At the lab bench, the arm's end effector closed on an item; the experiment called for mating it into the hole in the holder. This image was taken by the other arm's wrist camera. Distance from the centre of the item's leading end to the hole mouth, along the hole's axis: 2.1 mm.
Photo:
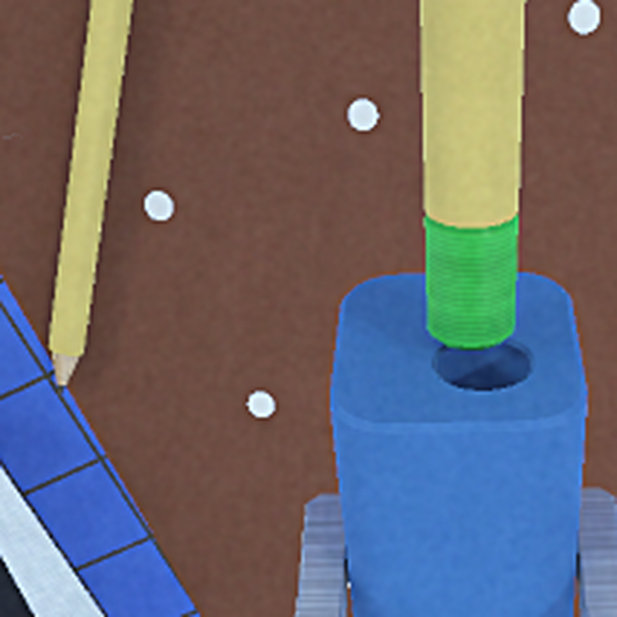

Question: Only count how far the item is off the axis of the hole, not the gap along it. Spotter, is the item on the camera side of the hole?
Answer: No
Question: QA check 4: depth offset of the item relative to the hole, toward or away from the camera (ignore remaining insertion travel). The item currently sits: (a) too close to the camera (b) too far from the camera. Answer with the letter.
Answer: b
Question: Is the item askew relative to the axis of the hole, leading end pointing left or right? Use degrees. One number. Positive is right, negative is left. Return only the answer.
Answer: -1
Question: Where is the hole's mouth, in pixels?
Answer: (483, 361)
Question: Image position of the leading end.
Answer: (471, 333)
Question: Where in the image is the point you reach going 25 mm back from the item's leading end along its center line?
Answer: (472, 93)
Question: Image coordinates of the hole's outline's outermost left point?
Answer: (435, 362)
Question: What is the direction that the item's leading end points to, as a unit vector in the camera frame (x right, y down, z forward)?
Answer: [0.00, 0.77, 0.64]
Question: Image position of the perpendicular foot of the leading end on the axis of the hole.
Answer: (483, 344)
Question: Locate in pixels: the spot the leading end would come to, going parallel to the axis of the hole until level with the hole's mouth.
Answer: (471, 350)
